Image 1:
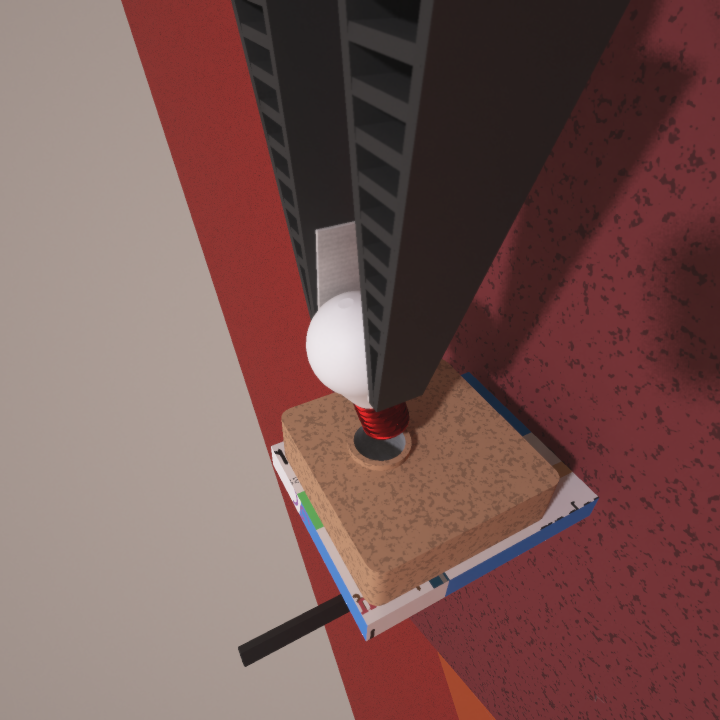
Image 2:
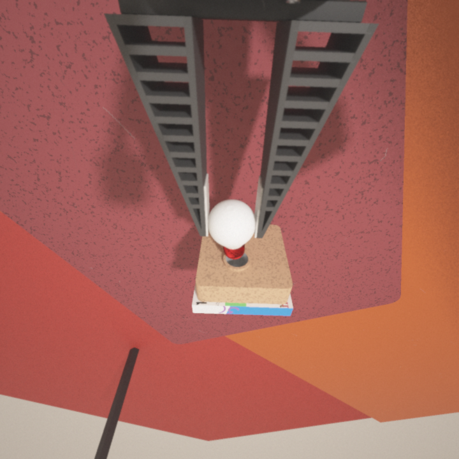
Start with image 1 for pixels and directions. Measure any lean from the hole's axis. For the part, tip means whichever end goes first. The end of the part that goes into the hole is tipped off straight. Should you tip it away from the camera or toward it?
toward
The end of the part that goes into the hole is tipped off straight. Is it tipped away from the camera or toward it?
away
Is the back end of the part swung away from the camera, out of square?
No
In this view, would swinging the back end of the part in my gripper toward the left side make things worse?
Yes
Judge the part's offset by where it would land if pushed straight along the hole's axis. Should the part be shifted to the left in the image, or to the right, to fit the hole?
It should be shifted to the left.
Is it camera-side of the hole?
No.
